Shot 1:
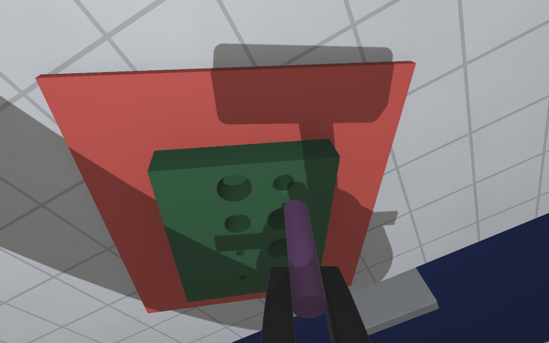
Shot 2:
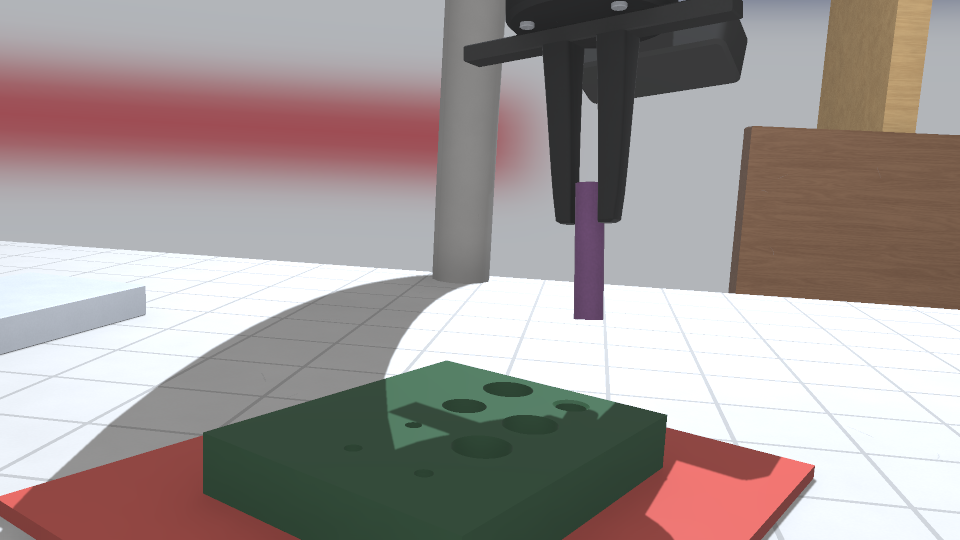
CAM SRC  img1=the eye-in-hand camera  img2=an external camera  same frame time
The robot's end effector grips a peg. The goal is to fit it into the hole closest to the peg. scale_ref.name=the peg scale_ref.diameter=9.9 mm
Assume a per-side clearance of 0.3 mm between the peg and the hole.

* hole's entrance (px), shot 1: (284, 184)
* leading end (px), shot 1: (295, 209)
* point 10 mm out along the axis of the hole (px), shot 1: (287, 196)
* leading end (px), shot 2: (588, 319)
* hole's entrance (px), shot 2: (571, 405)
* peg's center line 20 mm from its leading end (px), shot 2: (589, 259)
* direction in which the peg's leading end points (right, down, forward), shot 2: [-0.02, 1.00, -0.03]
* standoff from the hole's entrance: 27.9 mm
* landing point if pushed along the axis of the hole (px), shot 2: (582, 399)
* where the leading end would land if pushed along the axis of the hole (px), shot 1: (283, 170)
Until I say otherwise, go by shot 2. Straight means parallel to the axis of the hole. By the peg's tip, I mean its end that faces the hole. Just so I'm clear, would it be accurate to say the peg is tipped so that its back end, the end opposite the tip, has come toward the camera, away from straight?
No
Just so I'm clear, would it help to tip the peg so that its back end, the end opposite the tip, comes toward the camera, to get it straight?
Yes
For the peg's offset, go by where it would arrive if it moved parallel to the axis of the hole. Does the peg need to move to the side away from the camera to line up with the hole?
No
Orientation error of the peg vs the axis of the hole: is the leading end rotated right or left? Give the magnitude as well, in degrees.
3.3° right
